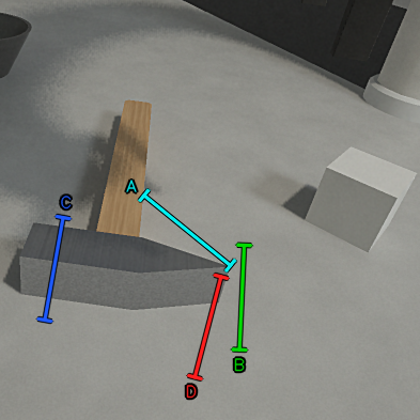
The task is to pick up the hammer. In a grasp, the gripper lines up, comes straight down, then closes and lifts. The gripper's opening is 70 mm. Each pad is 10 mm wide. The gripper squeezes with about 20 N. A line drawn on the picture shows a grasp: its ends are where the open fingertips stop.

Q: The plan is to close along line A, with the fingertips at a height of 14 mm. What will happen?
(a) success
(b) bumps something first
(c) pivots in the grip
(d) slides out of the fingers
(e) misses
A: b
